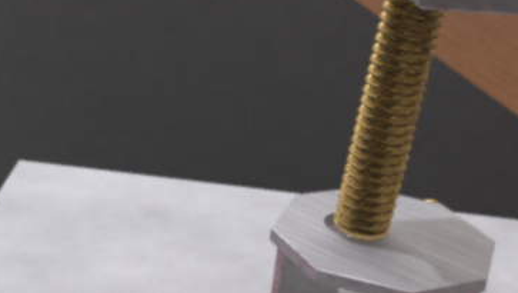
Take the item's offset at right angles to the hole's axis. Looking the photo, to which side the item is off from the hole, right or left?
Right

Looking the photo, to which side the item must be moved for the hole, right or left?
Left

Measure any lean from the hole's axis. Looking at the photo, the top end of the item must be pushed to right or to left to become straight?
left

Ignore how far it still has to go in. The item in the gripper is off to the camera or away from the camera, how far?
To the camera, 5 mm.

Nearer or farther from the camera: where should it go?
farther

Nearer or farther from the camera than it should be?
nearer

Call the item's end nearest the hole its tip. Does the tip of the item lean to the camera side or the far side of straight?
It leans to the far side, by 4.0°.

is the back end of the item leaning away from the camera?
no
